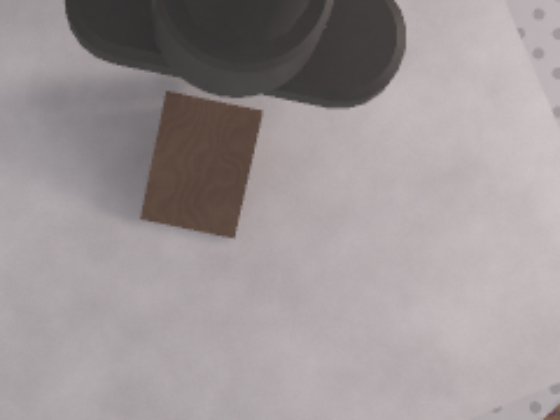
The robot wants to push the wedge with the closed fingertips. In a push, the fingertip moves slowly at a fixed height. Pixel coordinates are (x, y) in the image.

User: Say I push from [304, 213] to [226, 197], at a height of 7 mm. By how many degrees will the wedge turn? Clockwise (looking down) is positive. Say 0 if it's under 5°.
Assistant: 17
